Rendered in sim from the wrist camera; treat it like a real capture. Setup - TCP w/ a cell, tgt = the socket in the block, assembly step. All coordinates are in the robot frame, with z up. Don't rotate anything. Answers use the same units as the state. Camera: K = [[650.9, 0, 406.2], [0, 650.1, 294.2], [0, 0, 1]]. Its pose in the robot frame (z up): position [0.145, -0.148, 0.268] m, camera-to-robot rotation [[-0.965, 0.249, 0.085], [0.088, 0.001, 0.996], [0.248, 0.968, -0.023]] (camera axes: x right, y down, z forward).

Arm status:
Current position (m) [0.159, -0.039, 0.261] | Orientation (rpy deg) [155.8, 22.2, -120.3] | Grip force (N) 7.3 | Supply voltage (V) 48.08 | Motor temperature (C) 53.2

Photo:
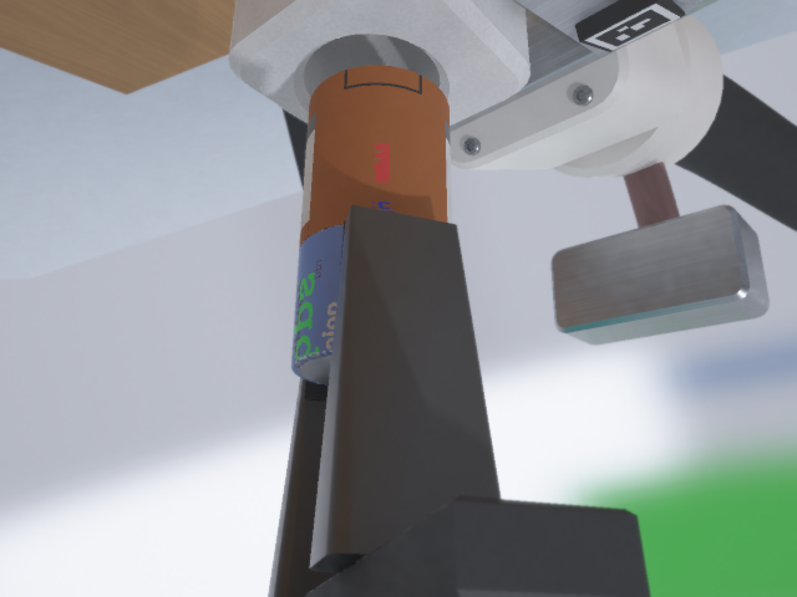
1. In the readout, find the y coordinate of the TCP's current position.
-0.039
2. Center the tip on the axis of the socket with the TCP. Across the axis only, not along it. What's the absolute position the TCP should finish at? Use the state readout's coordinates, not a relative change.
[0.162, -0.034, 0.263]
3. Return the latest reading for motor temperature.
53.2 C
